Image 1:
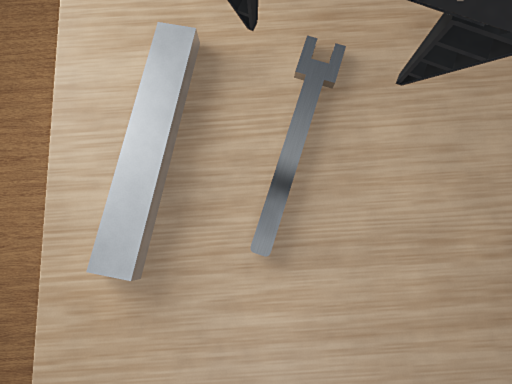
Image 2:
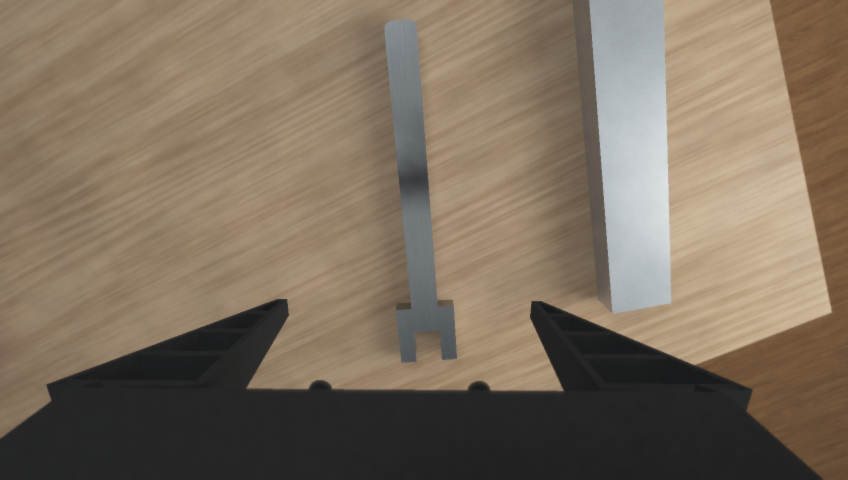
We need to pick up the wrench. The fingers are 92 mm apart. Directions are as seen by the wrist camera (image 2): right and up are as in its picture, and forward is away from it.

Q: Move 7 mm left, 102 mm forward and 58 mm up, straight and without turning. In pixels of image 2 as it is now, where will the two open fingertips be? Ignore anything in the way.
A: (333, 189) and (475, 191)

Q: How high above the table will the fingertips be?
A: 25 mm

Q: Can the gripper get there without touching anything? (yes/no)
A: yes
